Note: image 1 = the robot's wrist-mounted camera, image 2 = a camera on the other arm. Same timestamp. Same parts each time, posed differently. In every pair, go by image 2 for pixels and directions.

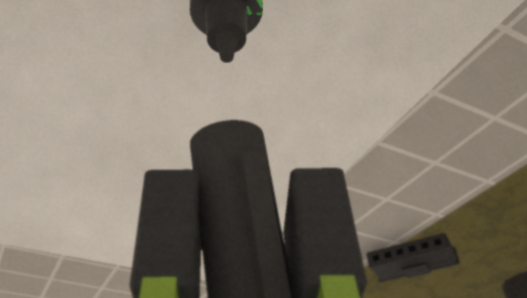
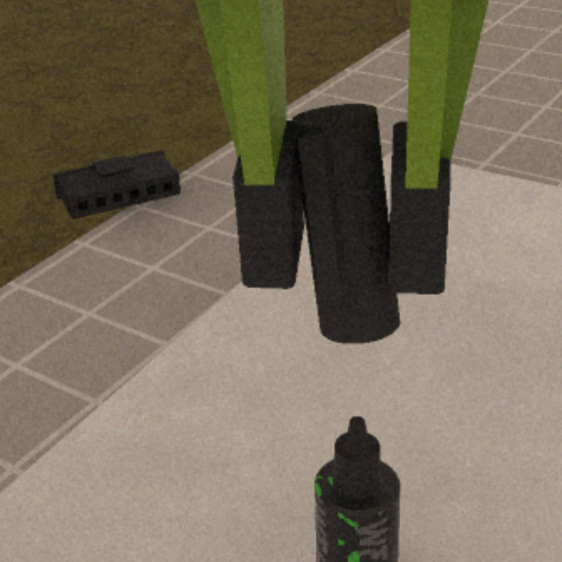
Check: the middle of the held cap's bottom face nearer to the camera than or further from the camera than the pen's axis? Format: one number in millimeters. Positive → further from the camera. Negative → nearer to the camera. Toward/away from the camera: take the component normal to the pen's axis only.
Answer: 4.7
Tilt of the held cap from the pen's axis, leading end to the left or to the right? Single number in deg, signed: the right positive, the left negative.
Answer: 6.5
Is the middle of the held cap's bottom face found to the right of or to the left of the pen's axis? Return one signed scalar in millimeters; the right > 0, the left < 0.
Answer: 0.4
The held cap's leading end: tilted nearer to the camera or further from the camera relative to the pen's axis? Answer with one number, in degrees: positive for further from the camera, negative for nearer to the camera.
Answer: -10.4
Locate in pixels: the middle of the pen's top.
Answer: x=357, y=421
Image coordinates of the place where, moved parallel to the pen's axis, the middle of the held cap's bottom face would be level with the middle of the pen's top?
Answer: x=359, y=404

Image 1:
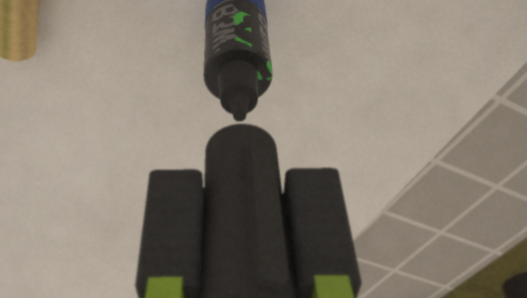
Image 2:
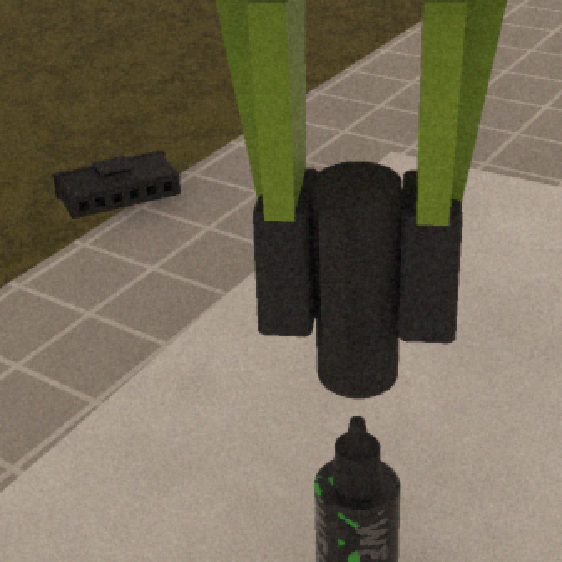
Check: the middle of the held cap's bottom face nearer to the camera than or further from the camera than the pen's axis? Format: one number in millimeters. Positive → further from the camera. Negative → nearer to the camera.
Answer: 0.5
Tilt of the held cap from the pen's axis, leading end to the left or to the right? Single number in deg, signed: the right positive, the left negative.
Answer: 0.3
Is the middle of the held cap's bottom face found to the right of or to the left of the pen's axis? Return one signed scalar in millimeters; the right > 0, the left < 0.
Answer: 0.0
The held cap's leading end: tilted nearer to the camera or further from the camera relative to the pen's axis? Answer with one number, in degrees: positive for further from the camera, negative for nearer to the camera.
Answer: 3.1
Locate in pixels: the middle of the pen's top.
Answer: x=357, y=421
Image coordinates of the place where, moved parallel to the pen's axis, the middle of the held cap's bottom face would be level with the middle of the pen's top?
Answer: x=357, y=419

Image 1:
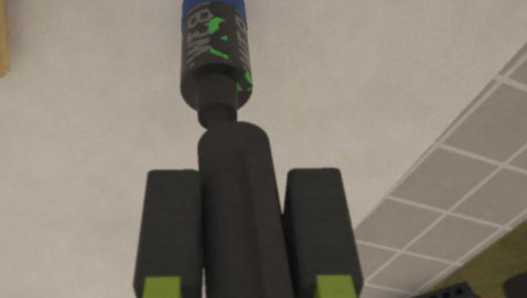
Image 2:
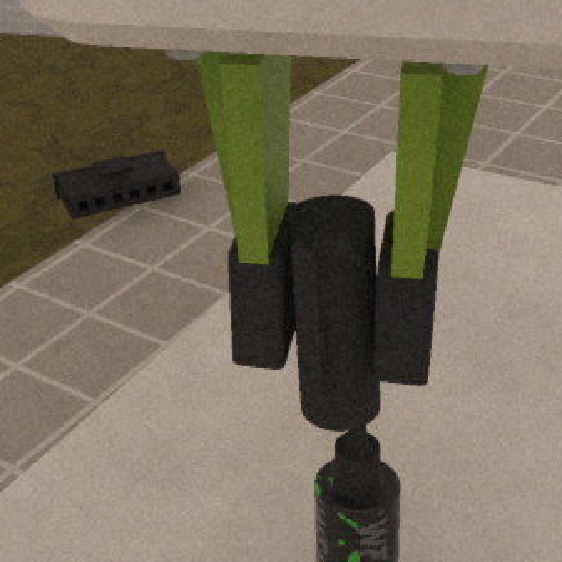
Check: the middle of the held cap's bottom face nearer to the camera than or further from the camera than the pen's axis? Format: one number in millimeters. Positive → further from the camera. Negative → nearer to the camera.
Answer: -0.8
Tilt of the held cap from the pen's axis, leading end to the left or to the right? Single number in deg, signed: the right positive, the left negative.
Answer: 2.0
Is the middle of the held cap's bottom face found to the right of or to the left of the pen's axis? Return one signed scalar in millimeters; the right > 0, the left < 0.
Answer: -2.9
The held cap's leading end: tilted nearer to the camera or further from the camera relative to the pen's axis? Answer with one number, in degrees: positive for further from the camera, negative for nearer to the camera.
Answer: -2.2
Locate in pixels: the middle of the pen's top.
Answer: x=357, y=421
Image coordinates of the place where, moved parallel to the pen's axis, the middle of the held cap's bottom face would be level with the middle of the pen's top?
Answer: x=340, y=423
